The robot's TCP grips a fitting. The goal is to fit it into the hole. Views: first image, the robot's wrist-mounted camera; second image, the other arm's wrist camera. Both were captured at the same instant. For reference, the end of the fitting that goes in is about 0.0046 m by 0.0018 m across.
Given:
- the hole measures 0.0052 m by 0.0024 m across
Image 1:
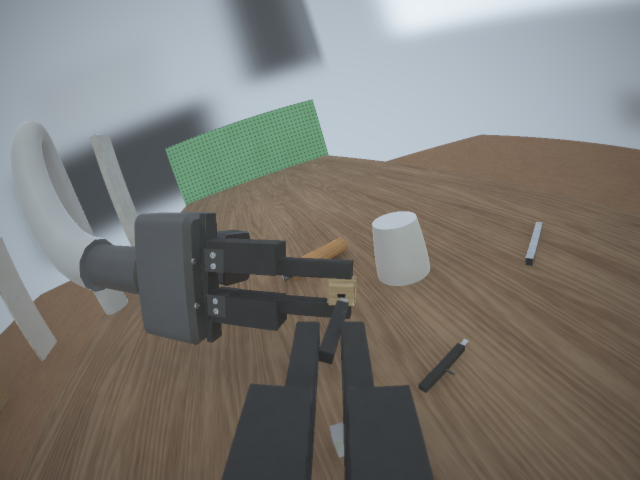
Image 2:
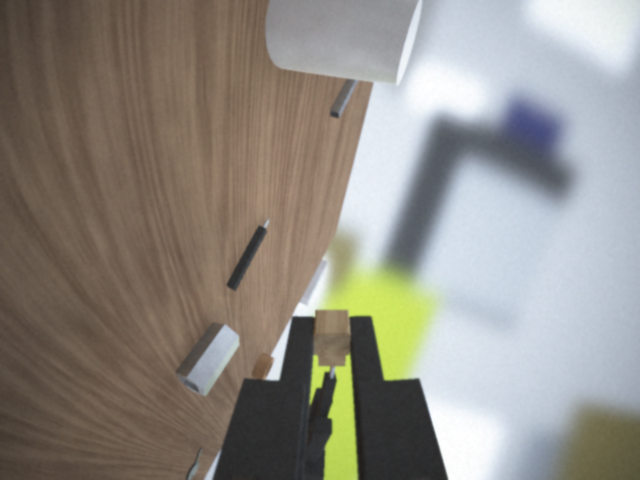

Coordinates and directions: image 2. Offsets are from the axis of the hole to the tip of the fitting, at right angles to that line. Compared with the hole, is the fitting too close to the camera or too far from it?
Too far

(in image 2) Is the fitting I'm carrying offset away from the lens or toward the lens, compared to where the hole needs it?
It's offset away from the lens.

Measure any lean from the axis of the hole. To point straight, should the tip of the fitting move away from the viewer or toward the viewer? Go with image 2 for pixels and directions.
toward

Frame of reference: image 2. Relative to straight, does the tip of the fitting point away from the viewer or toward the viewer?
away

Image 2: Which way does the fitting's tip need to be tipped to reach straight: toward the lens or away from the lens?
Toward the lens, by 6°.

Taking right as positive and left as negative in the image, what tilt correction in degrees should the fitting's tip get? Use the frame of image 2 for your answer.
-9°

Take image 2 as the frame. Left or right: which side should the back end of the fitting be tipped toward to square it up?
Right

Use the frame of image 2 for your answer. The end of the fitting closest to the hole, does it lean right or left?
It leans right.
